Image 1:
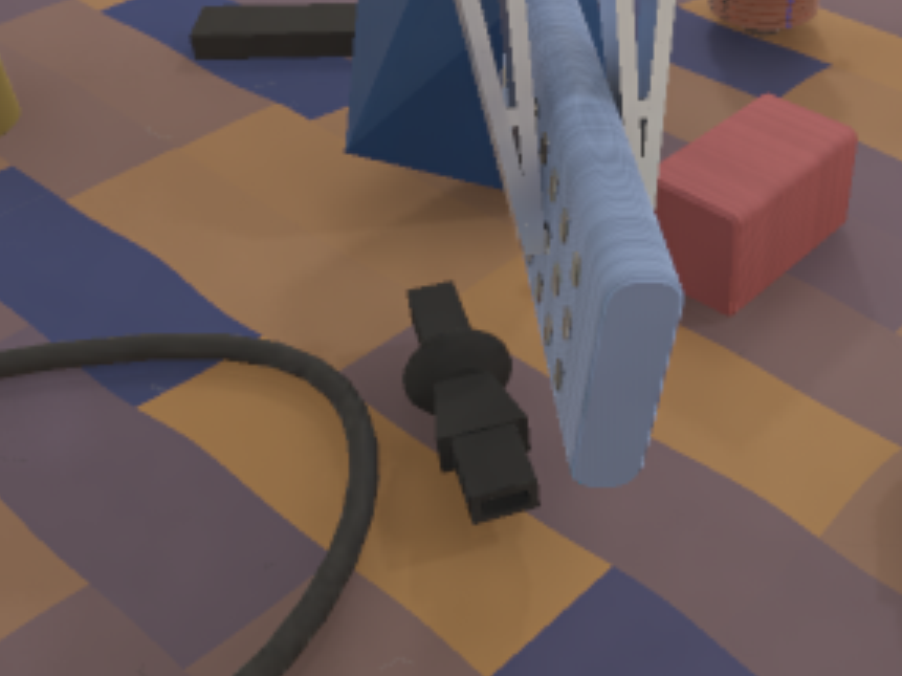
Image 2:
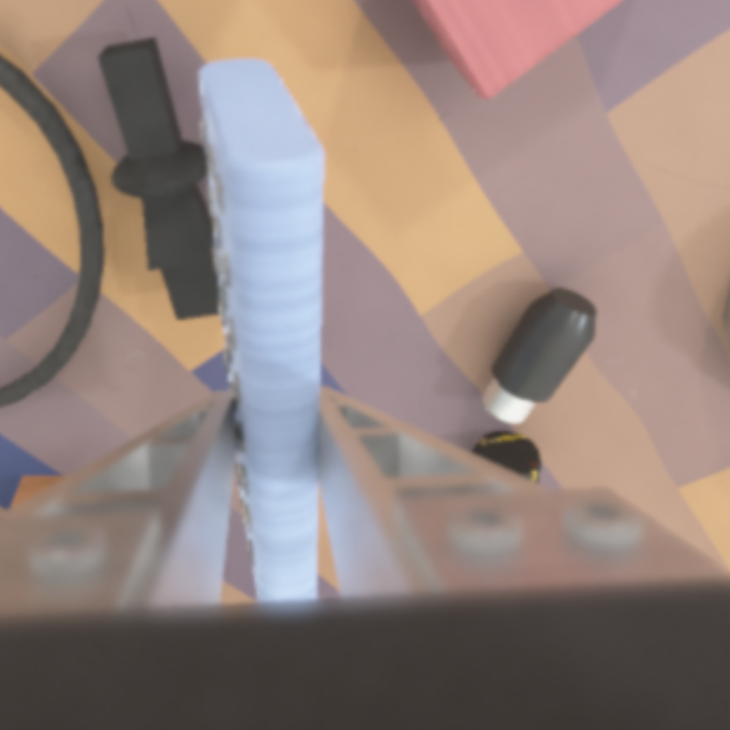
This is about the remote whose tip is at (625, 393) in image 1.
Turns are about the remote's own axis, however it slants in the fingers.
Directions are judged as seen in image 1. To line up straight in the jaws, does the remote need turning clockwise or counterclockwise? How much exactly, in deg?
8° counterclockwise
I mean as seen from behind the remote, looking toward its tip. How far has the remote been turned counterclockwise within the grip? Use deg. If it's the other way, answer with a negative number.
8
